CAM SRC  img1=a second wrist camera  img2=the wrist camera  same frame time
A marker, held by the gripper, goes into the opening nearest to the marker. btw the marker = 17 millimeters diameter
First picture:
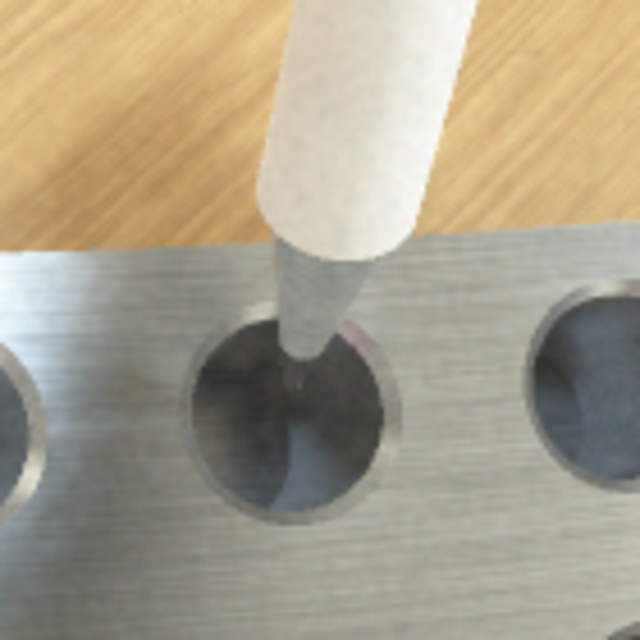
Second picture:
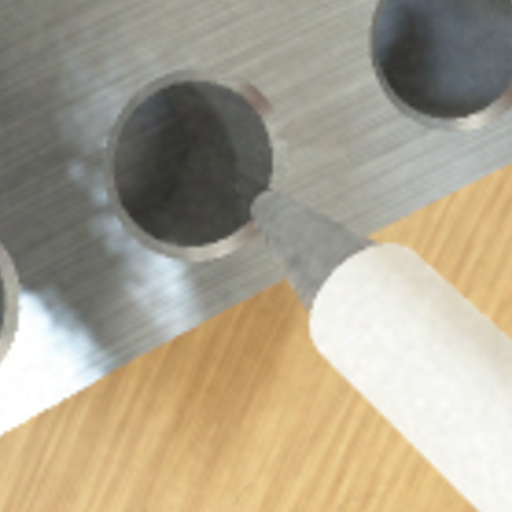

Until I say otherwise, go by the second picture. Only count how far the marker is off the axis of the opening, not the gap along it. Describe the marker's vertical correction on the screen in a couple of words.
Move it up

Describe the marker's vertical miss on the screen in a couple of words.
Too far down

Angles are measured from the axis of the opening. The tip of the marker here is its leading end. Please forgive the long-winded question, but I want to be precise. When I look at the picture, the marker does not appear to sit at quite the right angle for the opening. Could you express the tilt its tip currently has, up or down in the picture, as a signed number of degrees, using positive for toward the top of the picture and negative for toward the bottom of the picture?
+22°

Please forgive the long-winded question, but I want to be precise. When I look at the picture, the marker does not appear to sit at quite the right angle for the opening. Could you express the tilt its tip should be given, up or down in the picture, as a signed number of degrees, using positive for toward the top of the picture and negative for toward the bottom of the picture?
-22°

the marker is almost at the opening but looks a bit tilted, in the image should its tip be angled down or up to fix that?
its tip should be angled down.

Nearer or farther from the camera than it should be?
farther

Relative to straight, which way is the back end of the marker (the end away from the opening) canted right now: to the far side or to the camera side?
Far side

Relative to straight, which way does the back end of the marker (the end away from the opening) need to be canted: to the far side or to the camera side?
Camera side
